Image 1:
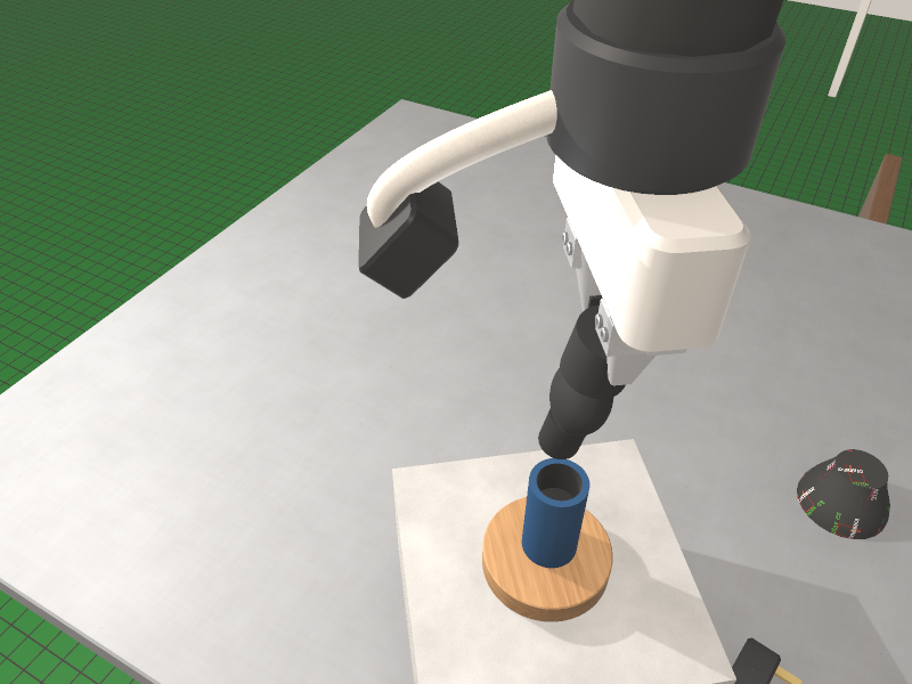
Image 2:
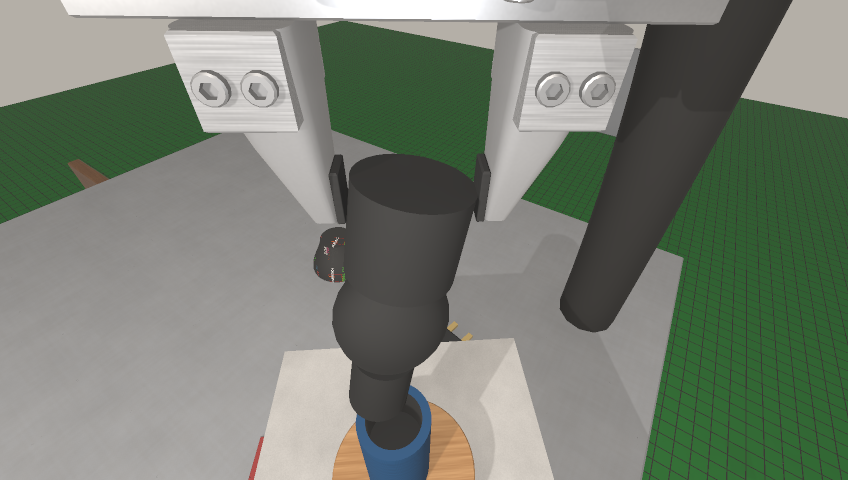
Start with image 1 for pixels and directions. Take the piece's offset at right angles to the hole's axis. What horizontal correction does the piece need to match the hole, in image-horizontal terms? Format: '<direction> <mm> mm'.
right 4.1 mm

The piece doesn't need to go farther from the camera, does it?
No, it doesn't.

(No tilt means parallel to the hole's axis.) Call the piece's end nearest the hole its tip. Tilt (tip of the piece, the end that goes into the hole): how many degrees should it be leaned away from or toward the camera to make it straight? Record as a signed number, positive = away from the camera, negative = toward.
-6°

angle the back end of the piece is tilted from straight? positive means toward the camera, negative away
+6°

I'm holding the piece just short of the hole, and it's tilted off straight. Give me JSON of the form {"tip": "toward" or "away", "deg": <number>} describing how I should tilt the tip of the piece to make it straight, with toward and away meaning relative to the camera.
{"tip": "toward", "deg": 6}

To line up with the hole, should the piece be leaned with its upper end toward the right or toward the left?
Its upper end should be leaned toward the left.
